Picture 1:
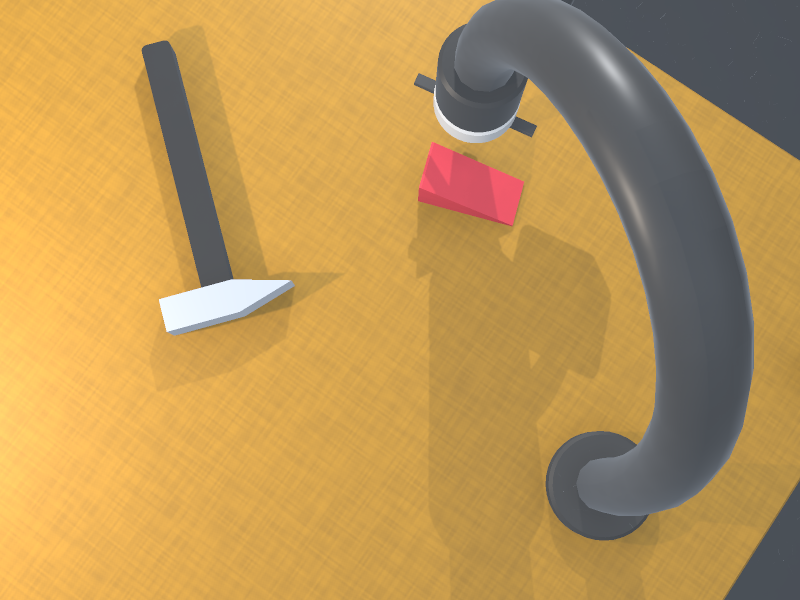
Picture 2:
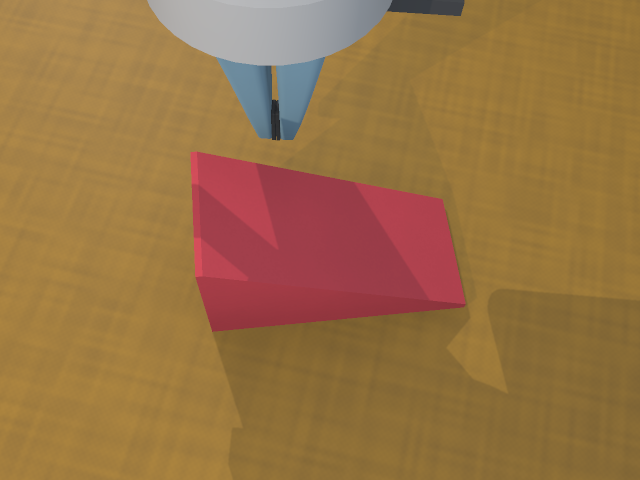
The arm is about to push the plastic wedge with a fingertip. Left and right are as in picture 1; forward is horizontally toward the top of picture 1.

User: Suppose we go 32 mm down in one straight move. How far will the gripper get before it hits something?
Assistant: About 14 mm
